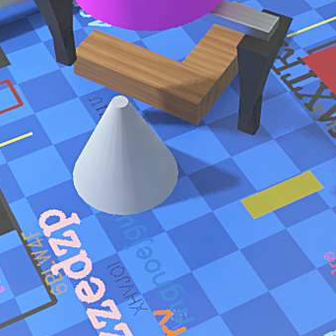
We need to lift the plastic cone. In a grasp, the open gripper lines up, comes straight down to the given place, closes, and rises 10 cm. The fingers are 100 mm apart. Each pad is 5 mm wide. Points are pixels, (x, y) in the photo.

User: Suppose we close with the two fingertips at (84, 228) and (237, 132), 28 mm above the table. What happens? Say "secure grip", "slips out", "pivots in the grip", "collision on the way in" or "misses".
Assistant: misses
